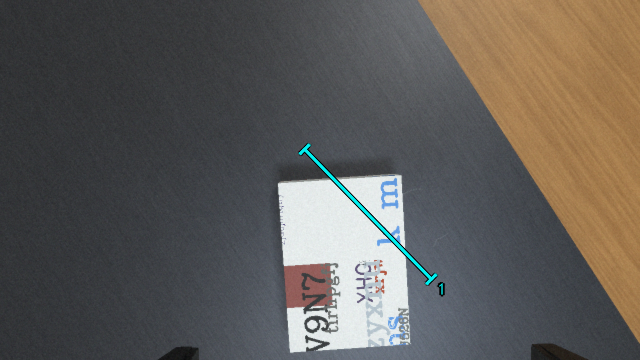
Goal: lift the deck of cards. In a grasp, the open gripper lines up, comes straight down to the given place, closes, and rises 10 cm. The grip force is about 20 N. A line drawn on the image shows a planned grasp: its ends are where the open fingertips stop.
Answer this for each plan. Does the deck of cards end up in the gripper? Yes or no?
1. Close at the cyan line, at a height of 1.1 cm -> No
